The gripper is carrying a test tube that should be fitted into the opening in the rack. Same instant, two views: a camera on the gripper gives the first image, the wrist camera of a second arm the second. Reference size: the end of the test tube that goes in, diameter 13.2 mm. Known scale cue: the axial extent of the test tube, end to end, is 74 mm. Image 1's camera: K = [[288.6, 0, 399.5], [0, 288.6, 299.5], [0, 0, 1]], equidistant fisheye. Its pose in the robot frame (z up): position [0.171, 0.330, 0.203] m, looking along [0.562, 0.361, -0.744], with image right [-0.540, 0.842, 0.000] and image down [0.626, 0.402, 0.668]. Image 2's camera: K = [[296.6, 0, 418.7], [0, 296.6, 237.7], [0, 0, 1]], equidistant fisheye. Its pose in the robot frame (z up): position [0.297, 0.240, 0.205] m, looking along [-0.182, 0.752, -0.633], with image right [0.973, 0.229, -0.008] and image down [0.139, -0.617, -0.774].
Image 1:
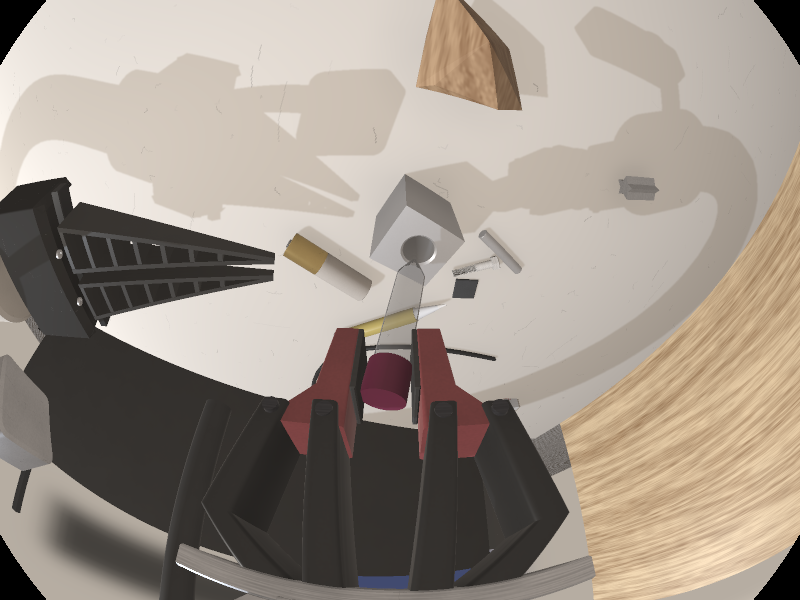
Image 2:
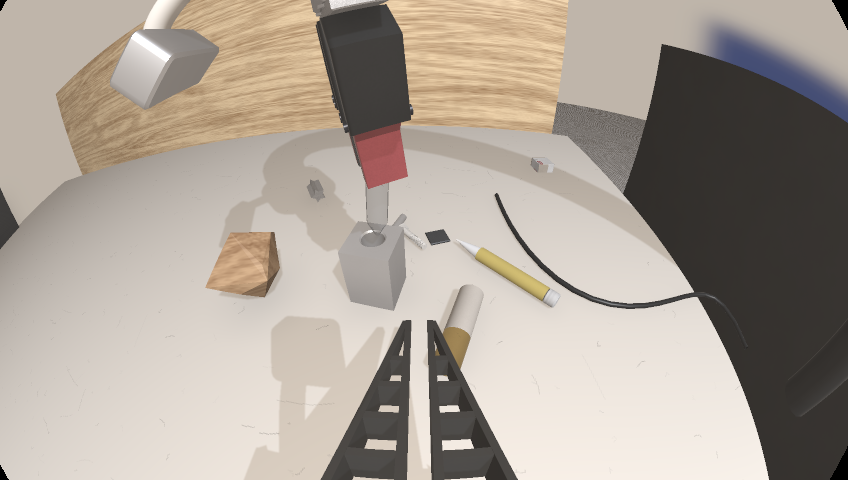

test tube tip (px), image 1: x=414, y=261
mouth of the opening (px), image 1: x=418, y=251
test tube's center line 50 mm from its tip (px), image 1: x=395, y=342
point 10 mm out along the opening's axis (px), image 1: x=419, y=262
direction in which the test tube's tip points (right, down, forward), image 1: [0.17, -0.69, 0.70]
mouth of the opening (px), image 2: x=372, y=238
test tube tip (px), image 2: x=377, y=233
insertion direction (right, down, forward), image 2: [0.01, 0.77, 0.63]
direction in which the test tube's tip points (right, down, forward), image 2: [-0.09, 0.67, 0.74]
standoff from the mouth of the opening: 4.7 mm
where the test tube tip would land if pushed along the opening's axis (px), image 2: x=378, y=239
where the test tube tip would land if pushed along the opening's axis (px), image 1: x=413, y=256

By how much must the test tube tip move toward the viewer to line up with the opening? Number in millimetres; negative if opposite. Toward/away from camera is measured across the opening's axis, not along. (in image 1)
2.9

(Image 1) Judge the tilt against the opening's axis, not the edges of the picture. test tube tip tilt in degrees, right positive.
10

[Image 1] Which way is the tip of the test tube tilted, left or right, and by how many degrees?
Right, 10 degrees

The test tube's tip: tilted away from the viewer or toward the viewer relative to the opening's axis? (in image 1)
toward

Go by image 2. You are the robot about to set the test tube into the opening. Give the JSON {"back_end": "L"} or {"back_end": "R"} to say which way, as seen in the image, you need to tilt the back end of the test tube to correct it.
{"back_end": "L"}

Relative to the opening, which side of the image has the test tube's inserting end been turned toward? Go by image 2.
Left
